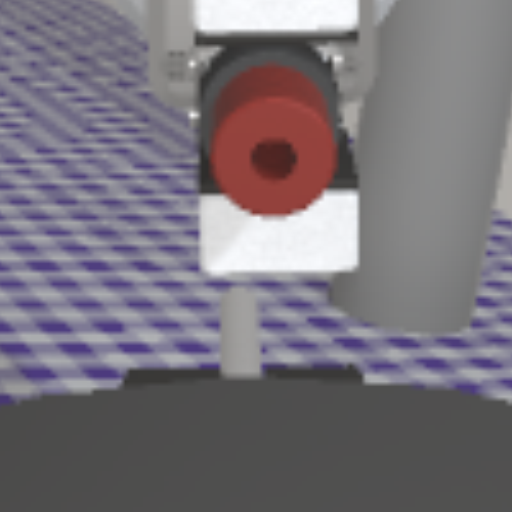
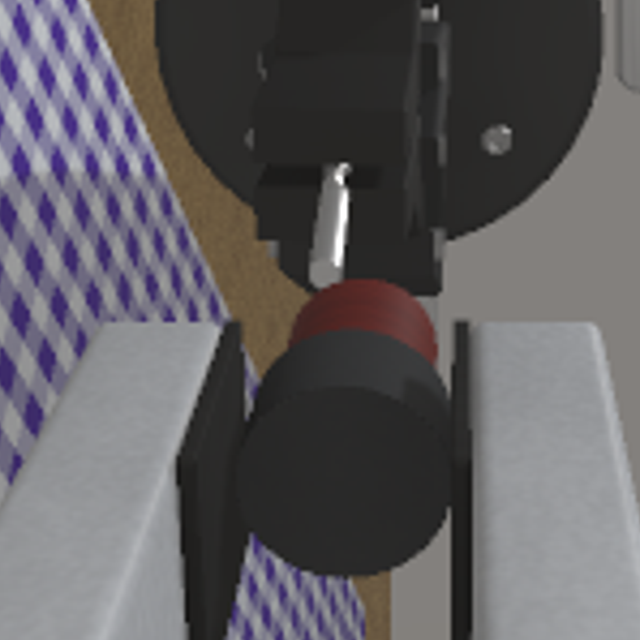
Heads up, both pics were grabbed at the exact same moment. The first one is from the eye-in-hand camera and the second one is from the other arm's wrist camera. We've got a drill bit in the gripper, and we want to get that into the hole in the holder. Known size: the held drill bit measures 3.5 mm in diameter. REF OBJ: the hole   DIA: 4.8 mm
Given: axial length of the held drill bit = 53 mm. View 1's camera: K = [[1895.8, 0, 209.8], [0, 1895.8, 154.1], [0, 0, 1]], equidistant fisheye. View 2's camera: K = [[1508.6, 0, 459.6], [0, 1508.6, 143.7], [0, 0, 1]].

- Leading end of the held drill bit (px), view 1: x=238, y=302
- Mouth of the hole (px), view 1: x=273, y=159
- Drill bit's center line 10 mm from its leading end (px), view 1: x=240, y=348
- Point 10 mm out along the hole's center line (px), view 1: x=276, y=189
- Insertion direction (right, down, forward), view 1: [0.00, -0.30, 0.96]
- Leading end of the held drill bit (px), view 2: x=324, y=276
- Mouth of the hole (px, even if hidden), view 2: x=363, y=344
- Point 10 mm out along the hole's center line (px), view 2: x=370, y=300
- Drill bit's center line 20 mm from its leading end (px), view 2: x=333, y=210
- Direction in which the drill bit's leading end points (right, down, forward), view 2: [0.04, 0.31, -0.95]
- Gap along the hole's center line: 0.026 m
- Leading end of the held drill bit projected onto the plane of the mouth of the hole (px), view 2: x=300, y=386
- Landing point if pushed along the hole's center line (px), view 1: x=235, y=212
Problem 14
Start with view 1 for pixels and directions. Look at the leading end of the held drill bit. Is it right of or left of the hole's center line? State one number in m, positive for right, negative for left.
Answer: -0.004
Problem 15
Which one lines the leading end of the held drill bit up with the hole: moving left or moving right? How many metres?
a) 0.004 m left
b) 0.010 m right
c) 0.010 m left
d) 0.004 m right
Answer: d
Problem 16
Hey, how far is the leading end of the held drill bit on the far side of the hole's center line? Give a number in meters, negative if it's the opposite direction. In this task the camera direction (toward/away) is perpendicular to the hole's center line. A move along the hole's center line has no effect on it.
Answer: 0.006
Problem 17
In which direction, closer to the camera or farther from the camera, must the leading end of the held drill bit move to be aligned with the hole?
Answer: Closer
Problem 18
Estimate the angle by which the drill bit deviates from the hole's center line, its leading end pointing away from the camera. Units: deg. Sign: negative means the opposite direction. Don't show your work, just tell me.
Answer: -2
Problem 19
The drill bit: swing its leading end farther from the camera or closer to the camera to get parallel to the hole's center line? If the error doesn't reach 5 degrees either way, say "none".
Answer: none
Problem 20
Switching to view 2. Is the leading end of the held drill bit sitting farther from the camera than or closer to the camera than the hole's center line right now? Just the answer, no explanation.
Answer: Farther
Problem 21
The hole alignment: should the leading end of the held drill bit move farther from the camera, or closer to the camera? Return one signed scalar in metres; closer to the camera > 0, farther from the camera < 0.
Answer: 0.005
